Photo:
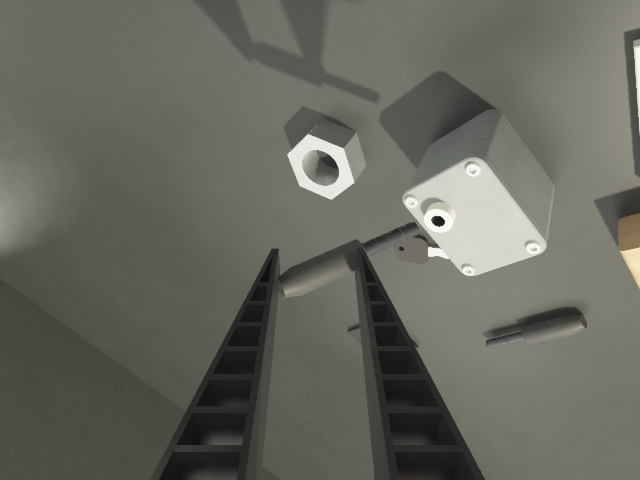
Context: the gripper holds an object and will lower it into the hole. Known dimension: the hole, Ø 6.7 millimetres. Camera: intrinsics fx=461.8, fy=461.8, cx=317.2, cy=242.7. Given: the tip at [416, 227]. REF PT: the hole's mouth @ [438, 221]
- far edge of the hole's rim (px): [435, 226]
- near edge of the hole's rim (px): [440, 215]
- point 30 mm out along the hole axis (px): [421, 261]
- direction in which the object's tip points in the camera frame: [0.86, -0.37, 0.35]

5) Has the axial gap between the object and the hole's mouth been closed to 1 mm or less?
no
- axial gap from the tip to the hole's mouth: 17.2 mm
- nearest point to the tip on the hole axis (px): [428, 243]
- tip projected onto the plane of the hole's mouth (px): [426, 205]
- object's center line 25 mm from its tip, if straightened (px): [399, 263]

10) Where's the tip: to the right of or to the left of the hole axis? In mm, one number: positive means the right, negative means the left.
-7.8

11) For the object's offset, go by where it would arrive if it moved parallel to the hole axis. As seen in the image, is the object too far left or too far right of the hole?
Too far left

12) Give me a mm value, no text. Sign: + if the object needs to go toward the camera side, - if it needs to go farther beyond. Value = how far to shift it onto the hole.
-6.0

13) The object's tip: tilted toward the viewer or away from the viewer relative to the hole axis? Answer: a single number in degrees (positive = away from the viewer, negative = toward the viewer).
-8
